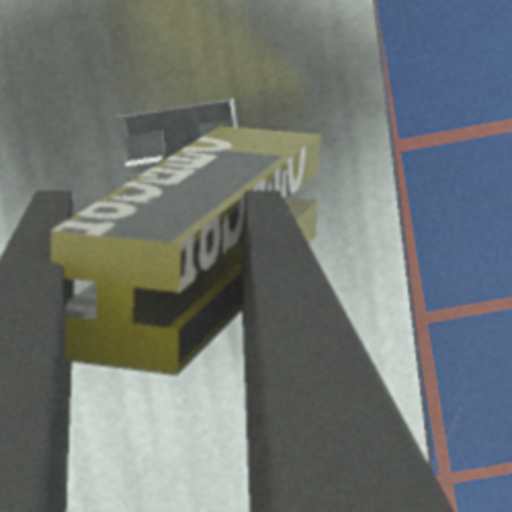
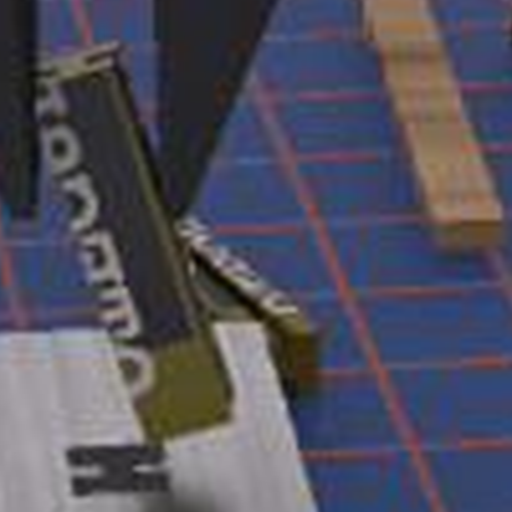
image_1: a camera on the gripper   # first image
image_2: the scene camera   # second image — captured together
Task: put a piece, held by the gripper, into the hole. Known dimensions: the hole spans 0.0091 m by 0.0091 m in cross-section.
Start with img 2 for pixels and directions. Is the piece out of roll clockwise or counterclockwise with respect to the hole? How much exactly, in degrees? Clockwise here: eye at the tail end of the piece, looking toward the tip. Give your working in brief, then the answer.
Across its tip, its midline runs from [149, 431] to [234, 407]
Matched to the hole, that would run from [149, 433] to [233, 405]
So it's rolled about 9° clockwise
=> 9 degrees clockwise
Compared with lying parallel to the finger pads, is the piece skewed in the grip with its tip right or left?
Right
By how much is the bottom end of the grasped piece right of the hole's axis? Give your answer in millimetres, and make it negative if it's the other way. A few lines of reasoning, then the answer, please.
Tip at [191, 419], hole at [119, 468]
Gap along the axis ≈ 5.2 mm
Pushed straight in, it lands at [190, 469]
Its miss has a component of 71.7 px right
Scale that way ≈ 10.83 px/mm
Offset = 71.7 / 10.83 = 6.6 mm
=> 6.6
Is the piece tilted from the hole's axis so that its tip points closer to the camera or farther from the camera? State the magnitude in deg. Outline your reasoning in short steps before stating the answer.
If it were straight, the piece would be seen about 62° from end-on
It's seen about 71° from end-on
Its tail end leans 71 - 62 = 9° farther from the camera, so its tip points closer to the camera
=> 9 degrees closer
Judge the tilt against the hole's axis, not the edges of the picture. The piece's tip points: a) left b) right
b
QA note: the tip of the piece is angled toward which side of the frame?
Right
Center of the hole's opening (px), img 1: [183, 162]
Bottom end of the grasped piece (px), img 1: [268, 181]
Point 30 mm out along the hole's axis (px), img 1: [189, 316]
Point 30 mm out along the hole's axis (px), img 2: [120, 175]
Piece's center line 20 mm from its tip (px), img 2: [124, 221]
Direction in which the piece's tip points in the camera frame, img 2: [0.34, 0.89, 0.30]
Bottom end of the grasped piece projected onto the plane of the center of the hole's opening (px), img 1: [264, 158]
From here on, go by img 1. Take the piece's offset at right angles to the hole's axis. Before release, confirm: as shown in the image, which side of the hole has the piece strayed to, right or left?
Right
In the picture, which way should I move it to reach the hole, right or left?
left
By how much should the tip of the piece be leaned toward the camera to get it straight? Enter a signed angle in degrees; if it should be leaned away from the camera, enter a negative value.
10°
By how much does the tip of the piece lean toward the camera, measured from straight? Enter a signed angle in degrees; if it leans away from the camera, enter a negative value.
-10°
